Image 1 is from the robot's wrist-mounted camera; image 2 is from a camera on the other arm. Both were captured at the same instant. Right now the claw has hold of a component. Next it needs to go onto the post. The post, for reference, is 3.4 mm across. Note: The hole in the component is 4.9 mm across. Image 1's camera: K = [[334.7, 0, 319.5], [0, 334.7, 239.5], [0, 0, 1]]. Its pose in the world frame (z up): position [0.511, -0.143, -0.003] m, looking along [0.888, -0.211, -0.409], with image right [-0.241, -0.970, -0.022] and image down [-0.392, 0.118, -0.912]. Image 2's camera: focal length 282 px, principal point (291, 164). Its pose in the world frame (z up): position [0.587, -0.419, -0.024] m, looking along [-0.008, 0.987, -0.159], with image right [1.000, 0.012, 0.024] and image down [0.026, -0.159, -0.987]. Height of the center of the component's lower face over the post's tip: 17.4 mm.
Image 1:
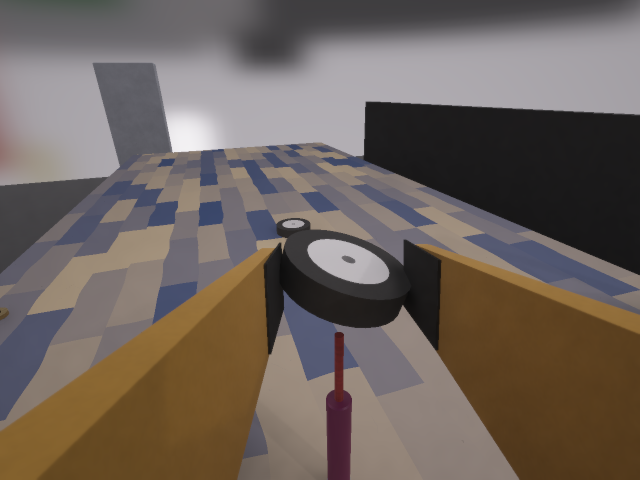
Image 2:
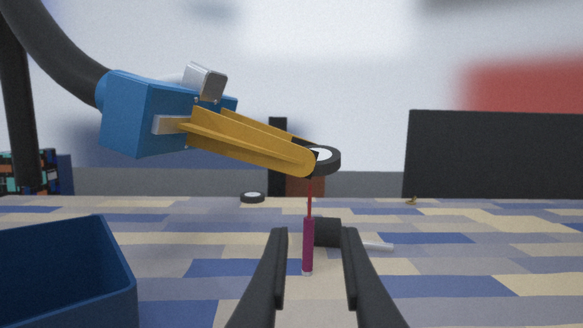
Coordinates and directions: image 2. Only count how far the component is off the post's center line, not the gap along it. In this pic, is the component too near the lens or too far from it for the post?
Too near
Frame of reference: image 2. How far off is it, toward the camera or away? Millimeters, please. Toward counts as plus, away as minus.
+0.9 mm
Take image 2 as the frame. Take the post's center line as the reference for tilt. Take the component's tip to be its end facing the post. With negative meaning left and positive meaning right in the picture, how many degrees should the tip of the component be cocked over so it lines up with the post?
-3°
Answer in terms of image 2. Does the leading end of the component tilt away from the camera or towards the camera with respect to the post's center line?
away
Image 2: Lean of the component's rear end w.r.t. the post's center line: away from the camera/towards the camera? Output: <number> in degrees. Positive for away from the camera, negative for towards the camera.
-17
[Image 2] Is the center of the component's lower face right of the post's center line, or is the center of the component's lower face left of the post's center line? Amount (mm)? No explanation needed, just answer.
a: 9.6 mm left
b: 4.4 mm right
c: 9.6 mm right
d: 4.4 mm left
b
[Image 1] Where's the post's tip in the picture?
(339, 334)
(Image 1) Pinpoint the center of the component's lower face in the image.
(339, 286)
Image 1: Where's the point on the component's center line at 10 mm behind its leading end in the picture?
(347, 262)
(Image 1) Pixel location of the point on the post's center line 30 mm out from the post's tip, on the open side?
(339, 260)
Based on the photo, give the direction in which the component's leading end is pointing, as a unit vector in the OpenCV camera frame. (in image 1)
[-0.27, 0.88, 0.40]
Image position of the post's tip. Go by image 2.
(310, 184)
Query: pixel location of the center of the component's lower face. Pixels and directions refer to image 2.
(315, 165)
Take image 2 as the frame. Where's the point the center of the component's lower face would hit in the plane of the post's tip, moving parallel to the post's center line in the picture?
(315, 184)
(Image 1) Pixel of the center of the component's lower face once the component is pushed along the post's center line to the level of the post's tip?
(338, 326)
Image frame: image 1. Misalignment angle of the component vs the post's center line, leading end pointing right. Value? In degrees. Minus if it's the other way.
-17
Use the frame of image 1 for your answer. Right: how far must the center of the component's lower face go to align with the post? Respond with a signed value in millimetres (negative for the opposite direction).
+0.1
